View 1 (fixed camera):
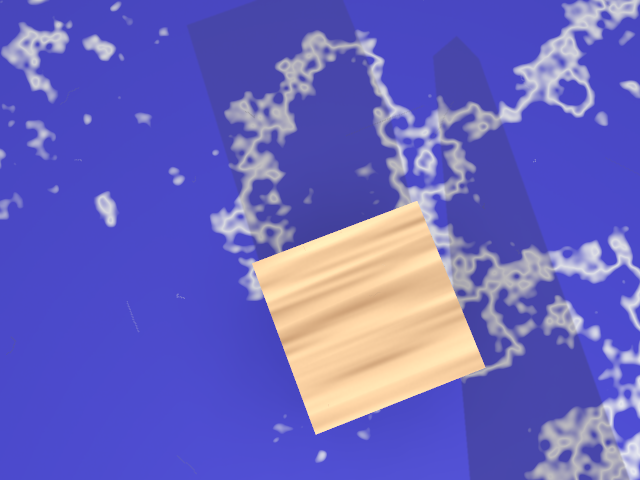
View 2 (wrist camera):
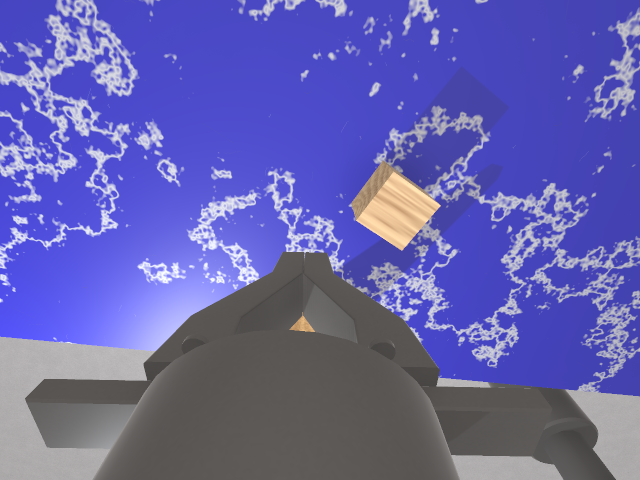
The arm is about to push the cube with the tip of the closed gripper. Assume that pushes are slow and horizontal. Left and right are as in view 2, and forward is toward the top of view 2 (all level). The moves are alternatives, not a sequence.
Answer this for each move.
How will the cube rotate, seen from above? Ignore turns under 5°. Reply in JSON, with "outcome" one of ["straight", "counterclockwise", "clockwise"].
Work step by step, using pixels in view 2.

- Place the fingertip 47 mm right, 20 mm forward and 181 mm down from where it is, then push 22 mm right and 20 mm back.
Center of mass: (392, 204)
Path: (368, 150) to (391, 173)
Looking along the push, its line passes 18 mm left of the center of mass.
Pushing on the left turns it clockwise.
Answer: {"outcome": "clockwise"}

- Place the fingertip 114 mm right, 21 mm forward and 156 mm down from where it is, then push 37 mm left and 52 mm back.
Center of mass: (392, 204)
Path: (456, 153) to (404, 215)
Looking along the push, its line passes 9 mm left of the center of mass.
Pushing on the left turns it clockwise.
Answer: {"outcome": "clockwise"}

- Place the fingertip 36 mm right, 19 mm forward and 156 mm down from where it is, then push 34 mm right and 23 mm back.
Center of mass: (392, 204)
Path: (358, 156) to (397, 184)
Looking along the push, its line passes 18 mm left of the center of mass.
Pushing on the left turns it clockwise.
Answer: {"outcome": "clockwise"}
